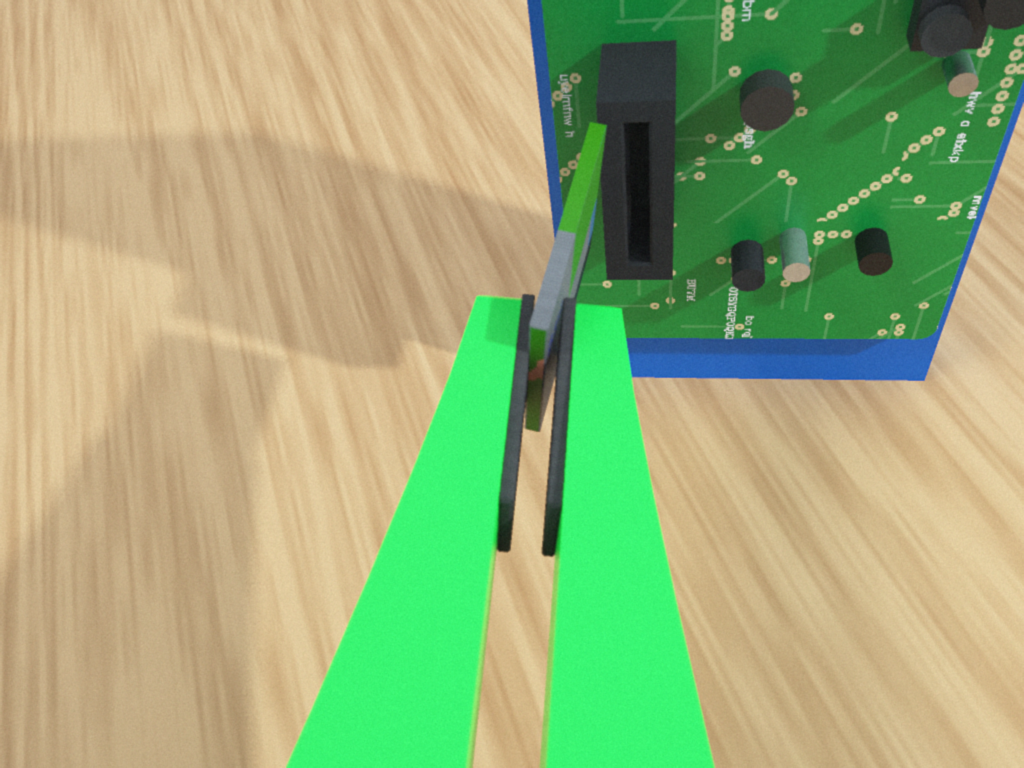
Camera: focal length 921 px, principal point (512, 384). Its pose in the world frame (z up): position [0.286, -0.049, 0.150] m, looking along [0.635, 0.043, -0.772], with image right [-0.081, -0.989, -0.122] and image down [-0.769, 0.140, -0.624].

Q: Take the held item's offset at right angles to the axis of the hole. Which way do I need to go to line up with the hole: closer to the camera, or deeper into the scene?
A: Deeper into the scene.

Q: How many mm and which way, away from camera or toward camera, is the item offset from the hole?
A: 4 mm toward the camera.

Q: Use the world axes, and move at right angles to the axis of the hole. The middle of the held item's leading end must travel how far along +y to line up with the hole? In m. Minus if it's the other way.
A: -0.006

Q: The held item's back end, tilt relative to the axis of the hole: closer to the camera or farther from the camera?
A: Farther

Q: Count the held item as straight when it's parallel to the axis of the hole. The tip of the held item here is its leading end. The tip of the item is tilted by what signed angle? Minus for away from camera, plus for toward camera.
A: +7°

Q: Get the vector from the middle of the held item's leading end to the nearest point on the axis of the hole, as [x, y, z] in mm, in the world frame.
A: [-1.2, -6.1, -4.7]

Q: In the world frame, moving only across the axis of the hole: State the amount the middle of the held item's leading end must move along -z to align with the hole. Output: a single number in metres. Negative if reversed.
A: 0.005

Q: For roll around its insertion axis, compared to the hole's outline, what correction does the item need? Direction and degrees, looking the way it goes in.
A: Counterclockwise 9°

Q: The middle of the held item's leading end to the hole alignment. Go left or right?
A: Right

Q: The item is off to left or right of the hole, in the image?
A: Left

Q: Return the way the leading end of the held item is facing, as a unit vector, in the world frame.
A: [0.93, -0.34, 0.11]

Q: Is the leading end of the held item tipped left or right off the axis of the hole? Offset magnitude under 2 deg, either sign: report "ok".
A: Right
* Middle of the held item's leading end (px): (590, 189)
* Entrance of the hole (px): (637, 199)
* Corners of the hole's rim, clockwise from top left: (623, 124), (649, 123), (650, 263), (628, 264)
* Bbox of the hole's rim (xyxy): [623, 123, 650, 264]
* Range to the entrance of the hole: 13.4 cm
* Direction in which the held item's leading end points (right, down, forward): [0.25, -0.83, 0.50]
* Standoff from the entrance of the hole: 0.003 m
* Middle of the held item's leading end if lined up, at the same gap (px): (637, 214)
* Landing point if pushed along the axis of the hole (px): (592, 173)
